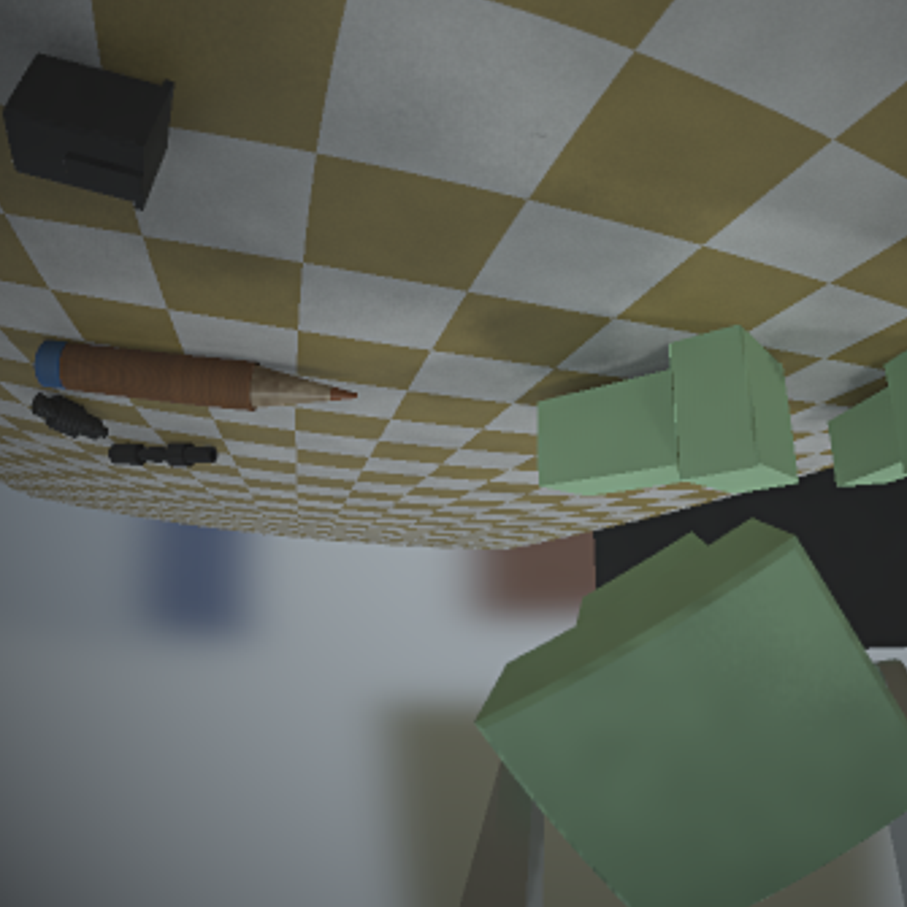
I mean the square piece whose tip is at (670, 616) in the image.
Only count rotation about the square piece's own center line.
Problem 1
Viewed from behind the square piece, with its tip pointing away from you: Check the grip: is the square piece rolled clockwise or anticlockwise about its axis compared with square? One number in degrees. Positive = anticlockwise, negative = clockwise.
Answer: 31
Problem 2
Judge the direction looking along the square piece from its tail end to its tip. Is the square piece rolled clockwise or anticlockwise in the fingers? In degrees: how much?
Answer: 31° anticlockwise
